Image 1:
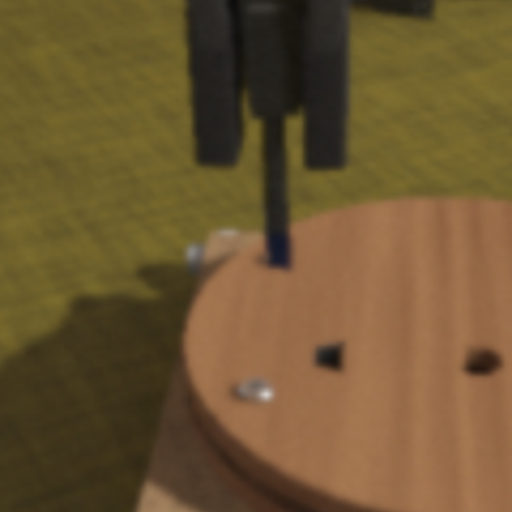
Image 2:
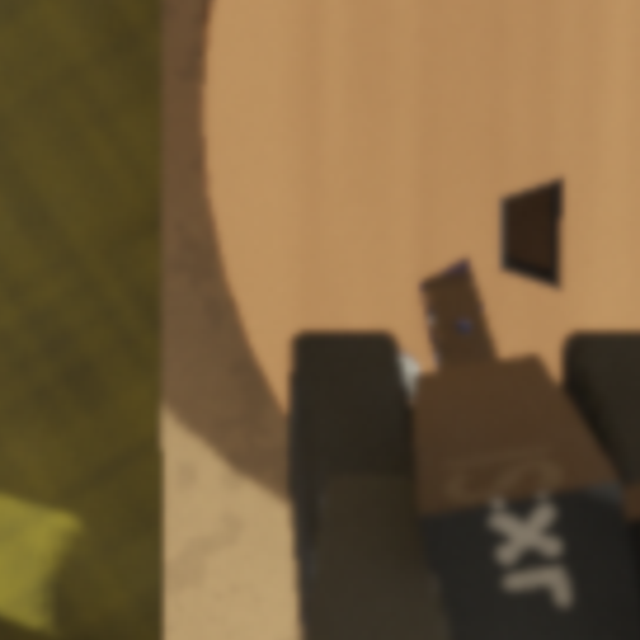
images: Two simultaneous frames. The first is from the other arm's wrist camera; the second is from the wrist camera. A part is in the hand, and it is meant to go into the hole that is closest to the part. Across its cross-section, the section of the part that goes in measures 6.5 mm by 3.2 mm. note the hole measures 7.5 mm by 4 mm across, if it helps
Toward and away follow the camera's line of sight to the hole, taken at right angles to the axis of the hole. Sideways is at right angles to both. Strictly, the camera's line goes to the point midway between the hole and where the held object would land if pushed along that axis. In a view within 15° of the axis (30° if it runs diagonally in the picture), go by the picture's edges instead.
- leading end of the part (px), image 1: (278,261)
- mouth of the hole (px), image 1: (329,356)
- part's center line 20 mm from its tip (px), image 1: (272,126)
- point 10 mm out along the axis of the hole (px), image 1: (329,299)
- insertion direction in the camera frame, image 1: [-0.03, 0.83, 0.56]
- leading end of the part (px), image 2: (450,310)
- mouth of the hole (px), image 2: (530,234)
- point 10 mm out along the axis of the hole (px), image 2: (554,286)
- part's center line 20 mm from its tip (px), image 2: (486,437)
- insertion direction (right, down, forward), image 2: [0.00, -0.12, 0.99]
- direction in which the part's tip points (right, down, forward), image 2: [0.02, -0.08, 1.00]
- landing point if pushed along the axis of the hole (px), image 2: (424,226)
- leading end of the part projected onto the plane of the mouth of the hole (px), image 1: (280,353)
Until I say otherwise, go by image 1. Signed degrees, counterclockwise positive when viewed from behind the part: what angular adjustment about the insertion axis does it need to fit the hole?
-11
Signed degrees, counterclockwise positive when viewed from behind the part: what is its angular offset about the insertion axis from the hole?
+11
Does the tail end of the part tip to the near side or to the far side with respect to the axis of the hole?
far side
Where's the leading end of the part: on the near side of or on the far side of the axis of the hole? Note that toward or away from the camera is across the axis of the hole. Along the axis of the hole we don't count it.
far side
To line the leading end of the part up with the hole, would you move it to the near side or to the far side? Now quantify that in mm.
1.0 mm to the near side
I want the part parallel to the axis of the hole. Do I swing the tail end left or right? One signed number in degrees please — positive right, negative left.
+1
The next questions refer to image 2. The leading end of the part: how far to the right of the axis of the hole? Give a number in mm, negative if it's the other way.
-6.5
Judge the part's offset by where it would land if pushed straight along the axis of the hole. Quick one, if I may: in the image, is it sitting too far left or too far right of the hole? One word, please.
left
